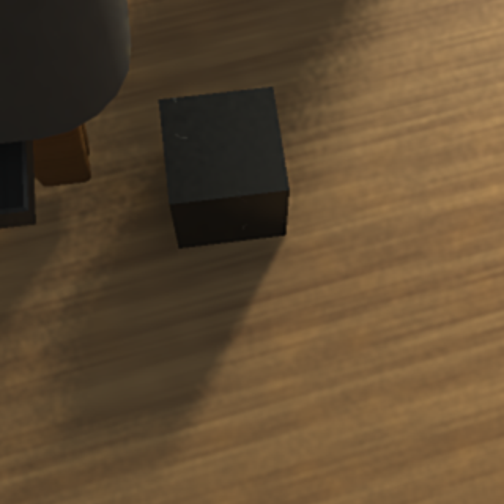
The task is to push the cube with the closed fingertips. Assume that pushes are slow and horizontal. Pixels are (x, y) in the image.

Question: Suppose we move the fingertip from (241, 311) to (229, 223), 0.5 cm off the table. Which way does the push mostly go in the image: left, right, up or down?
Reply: up

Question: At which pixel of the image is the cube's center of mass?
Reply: (224, 170)

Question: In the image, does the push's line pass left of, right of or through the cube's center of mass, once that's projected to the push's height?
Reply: Through it

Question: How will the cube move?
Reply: It slides along with almost no turn.
